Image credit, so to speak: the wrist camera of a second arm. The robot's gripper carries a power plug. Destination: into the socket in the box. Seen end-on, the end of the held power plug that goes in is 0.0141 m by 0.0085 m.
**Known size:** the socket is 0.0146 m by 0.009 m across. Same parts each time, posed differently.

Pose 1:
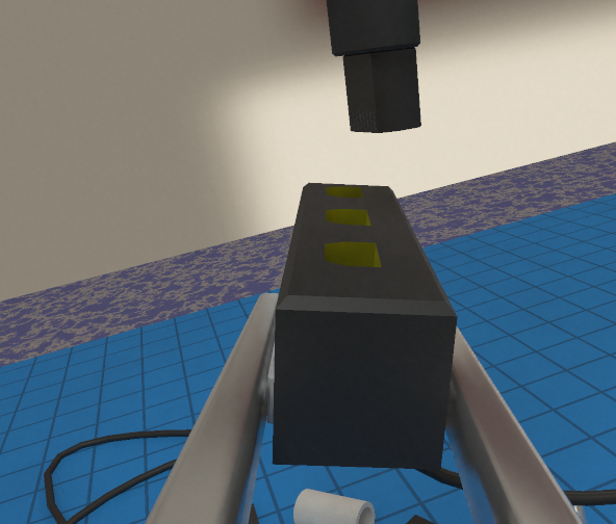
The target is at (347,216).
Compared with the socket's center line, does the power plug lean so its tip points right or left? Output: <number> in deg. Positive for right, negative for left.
9
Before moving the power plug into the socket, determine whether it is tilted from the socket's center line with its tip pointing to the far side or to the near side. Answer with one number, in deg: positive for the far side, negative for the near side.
1

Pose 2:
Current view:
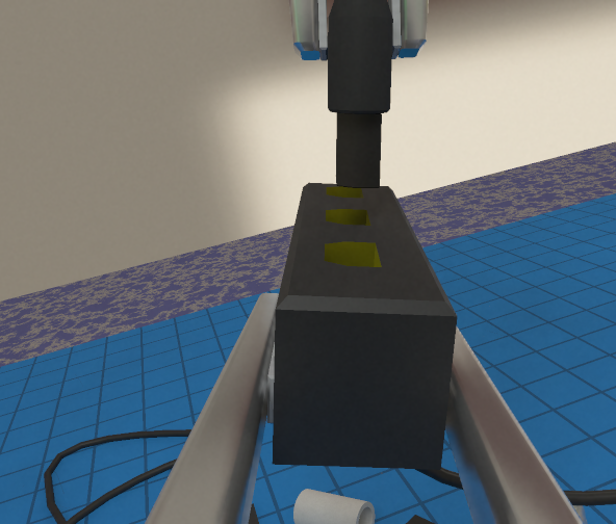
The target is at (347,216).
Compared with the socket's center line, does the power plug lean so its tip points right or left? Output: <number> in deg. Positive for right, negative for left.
2
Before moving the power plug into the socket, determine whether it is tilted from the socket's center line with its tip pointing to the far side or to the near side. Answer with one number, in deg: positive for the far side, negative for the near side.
0

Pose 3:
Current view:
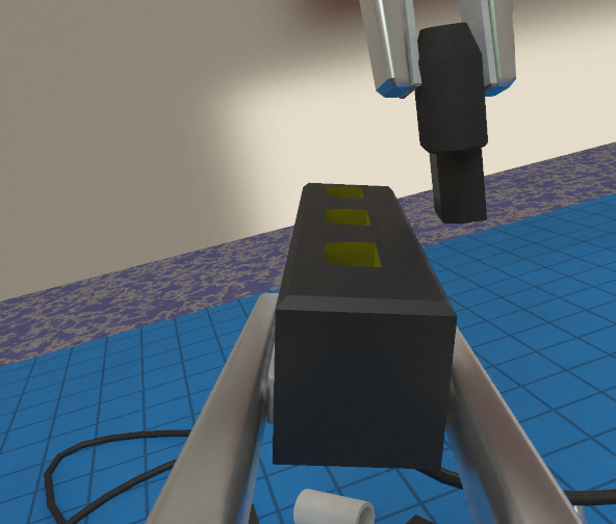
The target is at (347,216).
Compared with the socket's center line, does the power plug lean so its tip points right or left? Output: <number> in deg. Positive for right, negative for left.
11
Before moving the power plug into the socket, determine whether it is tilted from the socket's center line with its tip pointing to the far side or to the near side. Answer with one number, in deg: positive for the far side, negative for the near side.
2

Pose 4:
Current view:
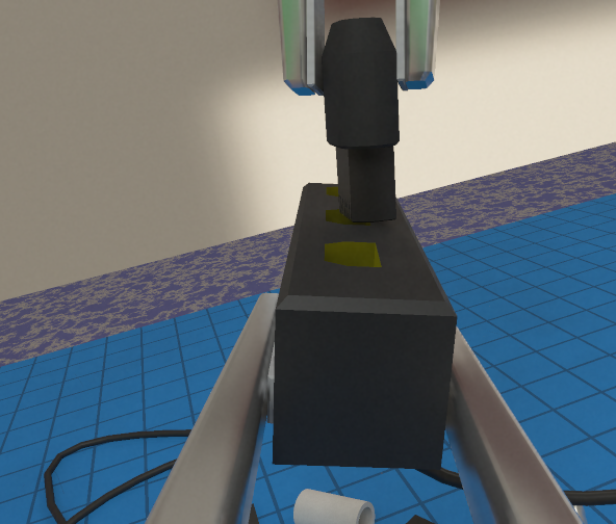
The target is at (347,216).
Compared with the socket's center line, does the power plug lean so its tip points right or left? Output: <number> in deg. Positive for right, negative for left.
6
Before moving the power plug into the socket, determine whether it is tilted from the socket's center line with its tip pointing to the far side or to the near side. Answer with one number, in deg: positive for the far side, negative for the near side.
-1

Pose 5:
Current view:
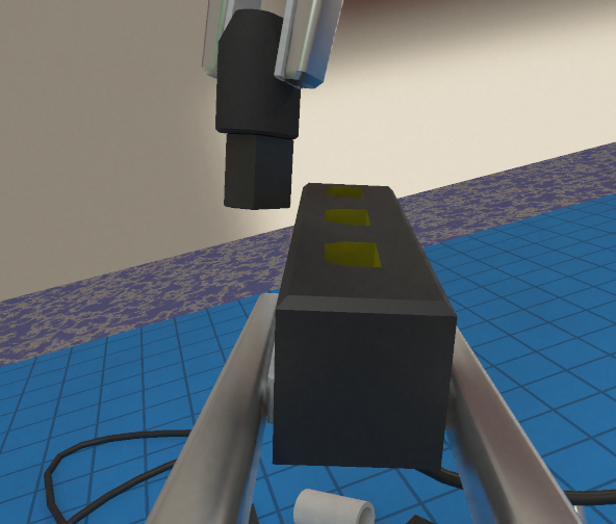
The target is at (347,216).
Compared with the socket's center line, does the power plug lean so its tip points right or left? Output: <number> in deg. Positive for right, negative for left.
-1
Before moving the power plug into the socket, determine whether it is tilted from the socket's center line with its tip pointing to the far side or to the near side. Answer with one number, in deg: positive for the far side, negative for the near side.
-9

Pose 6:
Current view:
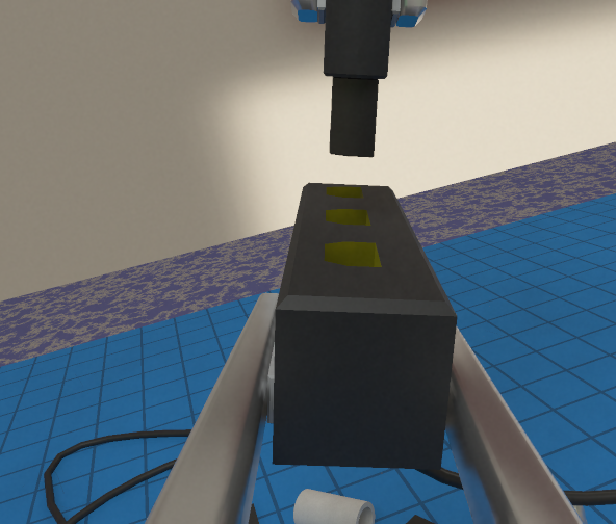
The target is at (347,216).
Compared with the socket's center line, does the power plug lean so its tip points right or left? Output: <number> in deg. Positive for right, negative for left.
0
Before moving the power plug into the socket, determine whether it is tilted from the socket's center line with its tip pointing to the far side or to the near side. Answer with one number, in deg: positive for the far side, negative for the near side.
0

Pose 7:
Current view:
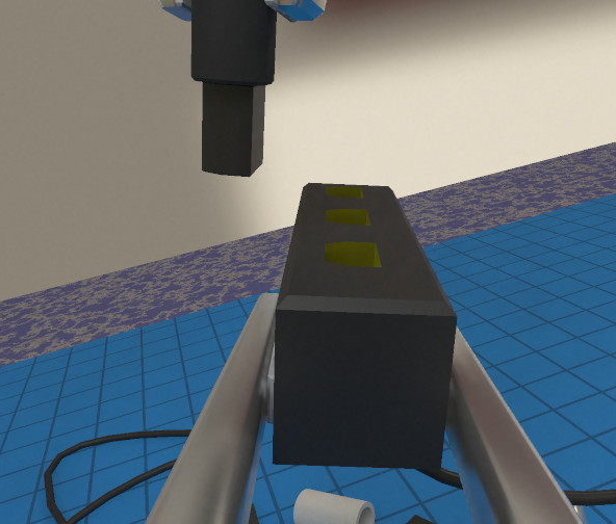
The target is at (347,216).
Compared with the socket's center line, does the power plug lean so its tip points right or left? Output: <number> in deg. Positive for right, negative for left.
-1
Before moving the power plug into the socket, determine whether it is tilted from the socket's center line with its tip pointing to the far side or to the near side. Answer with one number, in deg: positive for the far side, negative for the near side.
1

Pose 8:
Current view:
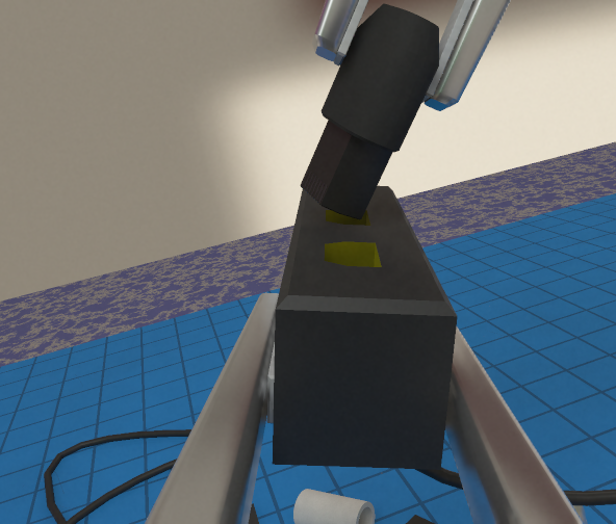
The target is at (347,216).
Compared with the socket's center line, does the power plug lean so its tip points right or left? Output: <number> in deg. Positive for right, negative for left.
-21
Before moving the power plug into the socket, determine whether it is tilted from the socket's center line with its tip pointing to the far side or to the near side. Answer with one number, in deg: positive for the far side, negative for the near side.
1
